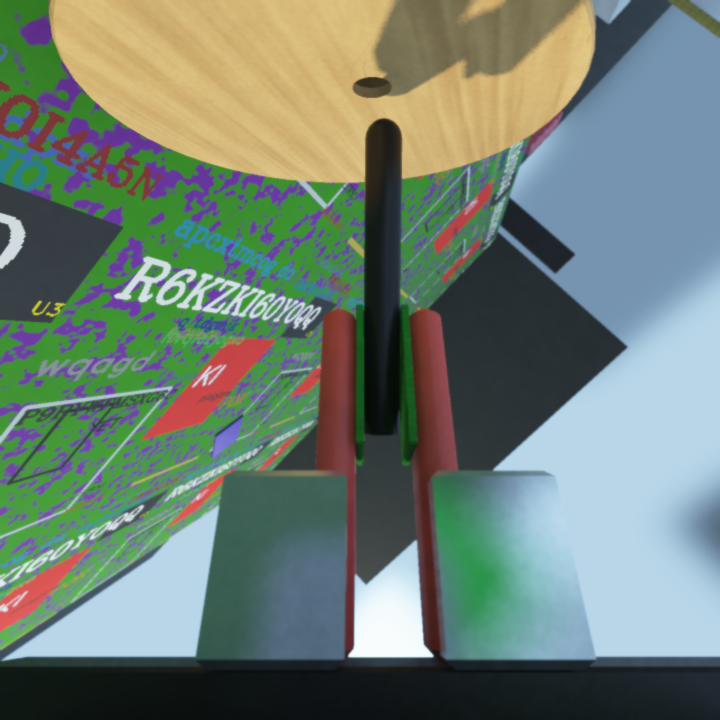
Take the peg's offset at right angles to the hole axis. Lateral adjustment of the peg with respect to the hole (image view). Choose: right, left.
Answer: Left

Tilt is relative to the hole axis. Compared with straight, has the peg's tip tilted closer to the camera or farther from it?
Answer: Farther from the camera.

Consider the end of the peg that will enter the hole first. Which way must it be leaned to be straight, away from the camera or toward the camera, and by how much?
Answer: Toward the camera, 2.8°

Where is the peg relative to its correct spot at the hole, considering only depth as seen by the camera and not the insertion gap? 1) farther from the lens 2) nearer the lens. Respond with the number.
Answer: 1

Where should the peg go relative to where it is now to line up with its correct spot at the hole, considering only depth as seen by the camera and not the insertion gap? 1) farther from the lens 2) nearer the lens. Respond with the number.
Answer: 2

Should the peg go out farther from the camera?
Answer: No
